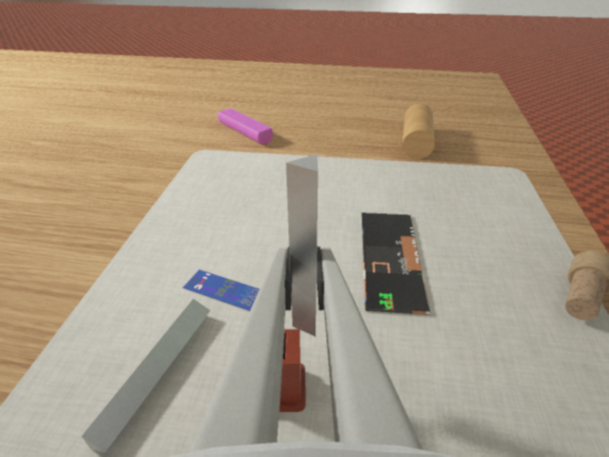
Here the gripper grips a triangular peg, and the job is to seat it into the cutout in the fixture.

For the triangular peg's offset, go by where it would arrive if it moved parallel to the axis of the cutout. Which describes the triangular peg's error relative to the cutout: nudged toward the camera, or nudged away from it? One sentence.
It's nudged away from the camera.
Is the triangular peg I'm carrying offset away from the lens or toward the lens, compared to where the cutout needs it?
It's offset away from the lens.
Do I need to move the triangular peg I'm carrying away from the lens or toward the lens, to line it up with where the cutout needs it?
I need to move it toward the lens.
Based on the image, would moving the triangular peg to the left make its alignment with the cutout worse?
No
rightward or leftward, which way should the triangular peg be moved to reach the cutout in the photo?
leftward
